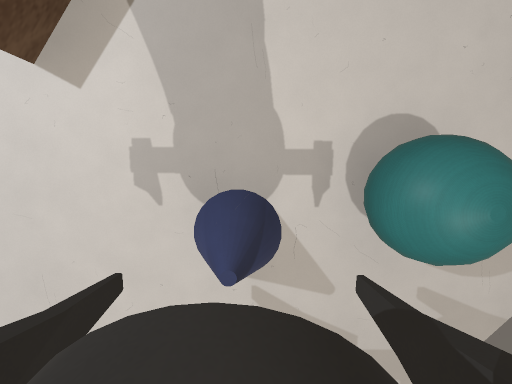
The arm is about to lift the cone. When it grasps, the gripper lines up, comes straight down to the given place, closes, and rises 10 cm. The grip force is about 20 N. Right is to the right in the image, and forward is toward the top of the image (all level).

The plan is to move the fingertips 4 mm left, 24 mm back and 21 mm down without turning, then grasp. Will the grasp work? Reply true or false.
false
